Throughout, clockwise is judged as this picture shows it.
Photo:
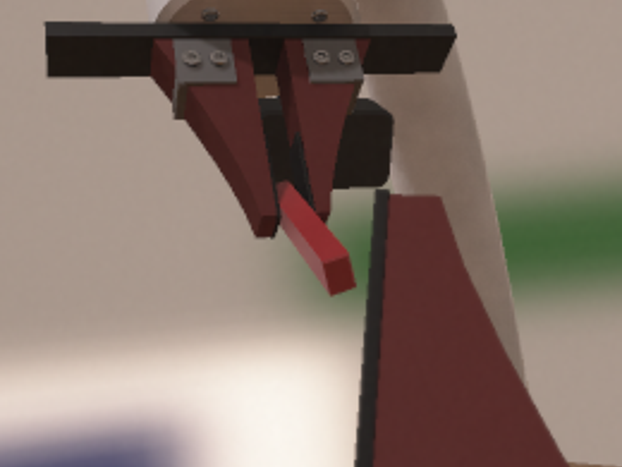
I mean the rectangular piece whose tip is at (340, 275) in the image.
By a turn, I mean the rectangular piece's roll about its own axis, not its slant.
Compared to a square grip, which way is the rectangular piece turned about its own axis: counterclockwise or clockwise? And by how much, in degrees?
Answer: Counterclockwise, 15°
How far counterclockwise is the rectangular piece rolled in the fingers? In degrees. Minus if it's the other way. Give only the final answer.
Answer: 15
